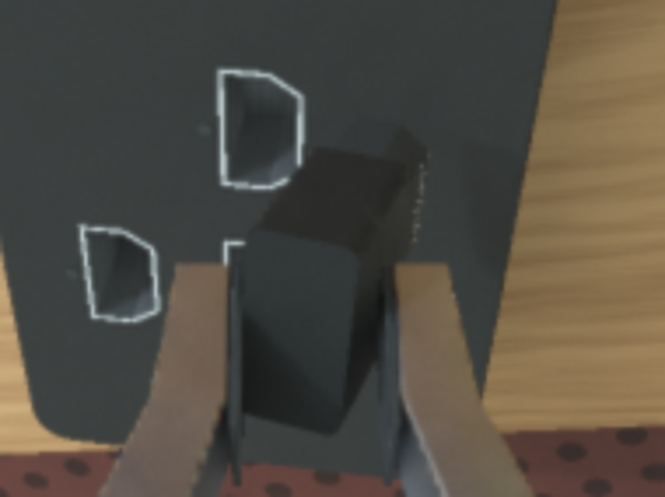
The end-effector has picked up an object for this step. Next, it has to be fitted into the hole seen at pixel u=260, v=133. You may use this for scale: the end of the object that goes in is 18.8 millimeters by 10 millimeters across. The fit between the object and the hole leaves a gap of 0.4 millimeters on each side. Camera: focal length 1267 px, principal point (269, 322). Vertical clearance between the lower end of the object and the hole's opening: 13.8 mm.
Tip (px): (386, 187)
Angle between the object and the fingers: 30 degrees
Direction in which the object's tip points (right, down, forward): [0.33, -0.50, 0.80]
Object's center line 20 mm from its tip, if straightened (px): (373, 290)
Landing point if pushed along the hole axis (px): (394, 125)
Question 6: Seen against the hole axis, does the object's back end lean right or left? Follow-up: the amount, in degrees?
13 degrees left
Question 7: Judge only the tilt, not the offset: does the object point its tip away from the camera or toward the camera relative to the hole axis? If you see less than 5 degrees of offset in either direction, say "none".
Away
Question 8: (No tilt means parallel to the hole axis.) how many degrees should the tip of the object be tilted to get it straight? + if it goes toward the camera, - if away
+12°
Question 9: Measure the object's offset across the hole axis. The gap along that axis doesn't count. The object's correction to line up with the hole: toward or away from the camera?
Away
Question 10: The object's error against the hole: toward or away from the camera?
Toward
